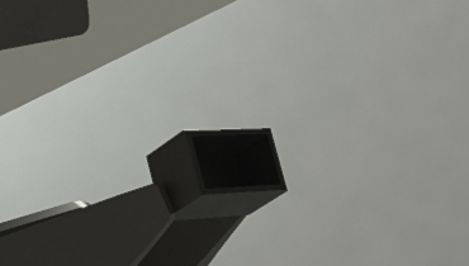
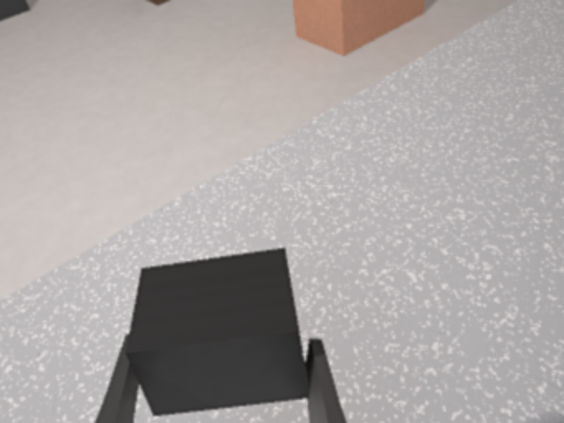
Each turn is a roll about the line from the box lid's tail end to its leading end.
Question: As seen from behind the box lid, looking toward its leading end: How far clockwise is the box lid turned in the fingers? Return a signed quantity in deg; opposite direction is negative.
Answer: -11
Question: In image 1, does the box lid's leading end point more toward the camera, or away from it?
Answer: toward
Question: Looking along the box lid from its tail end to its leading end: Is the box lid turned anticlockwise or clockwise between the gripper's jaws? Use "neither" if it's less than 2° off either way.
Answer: anticlockwise
